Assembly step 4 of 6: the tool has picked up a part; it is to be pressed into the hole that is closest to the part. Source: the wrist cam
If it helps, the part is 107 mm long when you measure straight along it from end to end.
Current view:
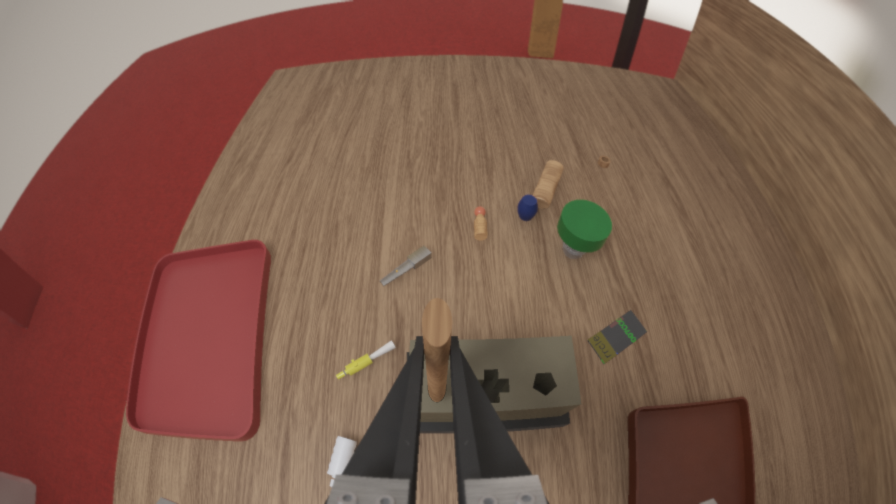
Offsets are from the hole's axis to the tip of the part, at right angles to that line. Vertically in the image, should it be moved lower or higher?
Higher
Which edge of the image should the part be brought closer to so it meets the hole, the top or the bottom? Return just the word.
top
